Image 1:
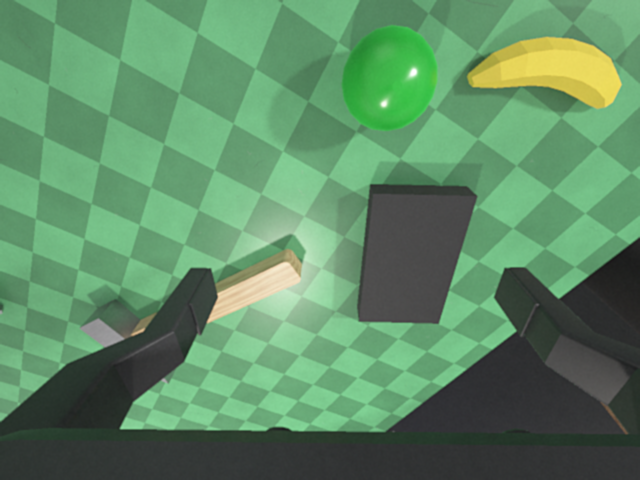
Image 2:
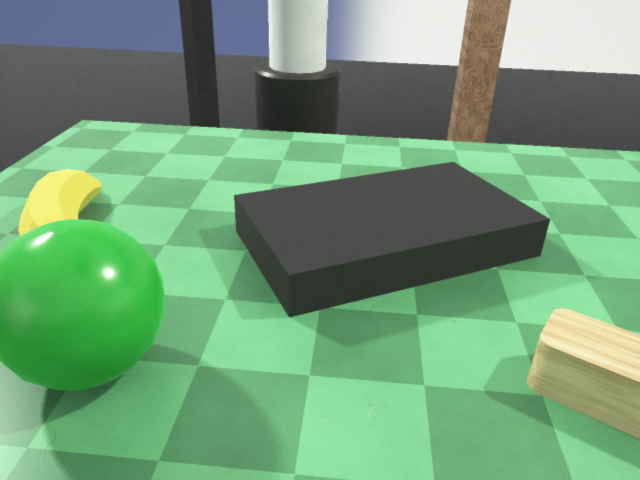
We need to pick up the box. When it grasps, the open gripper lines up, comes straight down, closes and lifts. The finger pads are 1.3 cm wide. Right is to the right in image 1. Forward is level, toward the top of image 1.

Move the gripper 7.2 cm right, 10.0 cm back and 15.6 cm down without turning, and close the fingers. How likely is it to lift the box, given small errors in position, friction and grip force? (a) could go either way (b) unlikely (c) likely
c

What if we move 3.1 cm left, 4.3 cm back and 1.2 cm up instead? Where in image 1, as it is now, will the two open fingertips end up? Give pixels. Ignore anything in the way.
(145, 387) and (399, 389)

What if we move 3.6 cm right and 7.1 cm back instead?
(318, 401) and (531, 403)

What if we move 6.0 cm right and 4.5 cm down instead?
(369, 223) and (580, 222)

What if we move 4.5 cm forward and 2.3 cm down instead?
(212, 136) and (506, 133)

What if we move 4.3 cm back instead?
(232, 361) and (467, 363)

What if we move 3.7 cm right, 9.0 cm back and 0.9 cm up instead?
(318, 443) and (529, 446)

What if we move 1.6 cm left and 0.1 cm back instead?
(171, 284) and (451, 284)

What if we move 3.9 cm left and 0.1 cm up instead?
(103, 283) and (384, 283)
